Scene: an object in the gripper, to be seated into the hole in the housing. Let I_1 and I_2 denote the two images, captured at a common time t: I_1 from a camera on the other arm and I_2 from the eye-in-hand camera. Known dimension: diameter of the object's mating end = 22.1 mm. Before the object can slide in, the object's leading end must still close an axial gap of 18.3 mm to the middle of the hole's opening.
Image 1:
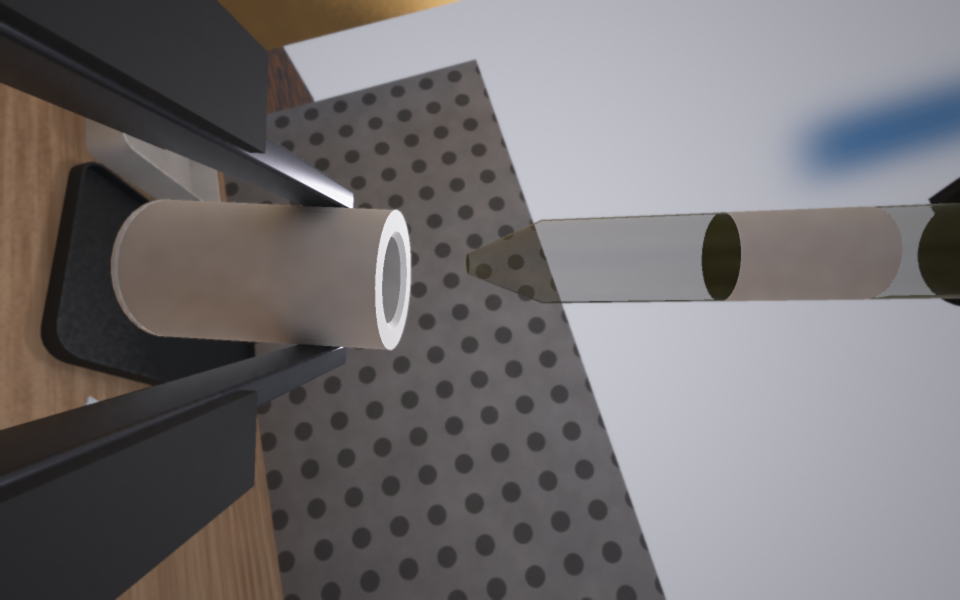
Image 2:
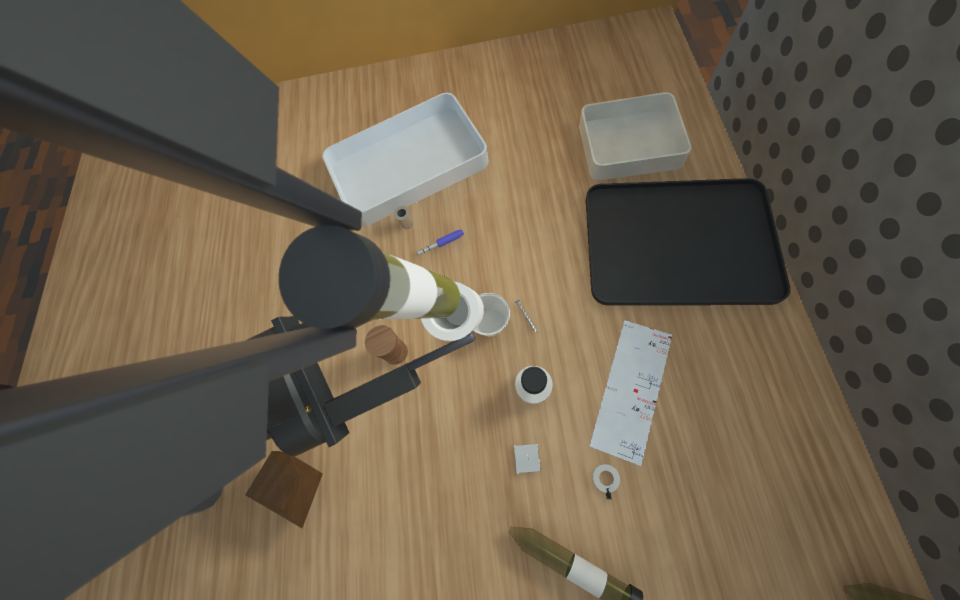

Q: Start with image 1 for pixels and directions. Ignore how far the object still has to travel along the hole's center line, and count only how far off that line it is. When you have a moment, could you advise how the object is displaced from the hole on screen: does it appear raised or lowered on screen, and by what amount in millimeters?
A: Raised, 5.4 mm

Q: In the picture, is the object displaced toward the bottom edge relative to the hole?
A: No

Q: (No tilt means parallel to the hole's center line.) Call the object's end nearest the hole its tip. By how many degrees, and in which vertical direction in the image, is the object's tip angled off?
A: 4° down

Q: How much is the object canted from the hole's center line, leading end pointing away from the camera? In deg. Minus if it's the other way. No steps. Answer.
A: 5

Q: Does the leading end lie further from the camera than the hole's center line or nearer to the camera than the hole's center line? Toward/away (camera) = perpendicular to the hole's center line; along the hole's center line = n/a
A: Further
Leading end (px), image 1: [467, 263]
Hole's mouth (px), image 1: [395, 280]
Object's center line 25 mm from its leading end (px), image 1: [561, 261]
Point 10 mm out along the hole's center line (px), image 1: [433, 282]
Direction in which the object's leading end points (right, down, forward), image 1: [-0.99, 0.01, 0.14]
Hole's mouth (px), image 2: [449, 310]
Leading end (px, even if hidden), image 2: [448, 298]
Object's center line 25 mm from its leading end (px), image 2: [436, 296]
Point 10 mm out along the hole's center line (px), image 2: [447, 311]
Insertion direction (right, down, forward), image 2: [0.05, 0.02, 1.00]
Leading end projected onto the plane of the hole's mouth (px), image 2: [452, 299]
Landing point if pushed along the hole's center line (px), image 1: [401, 260]
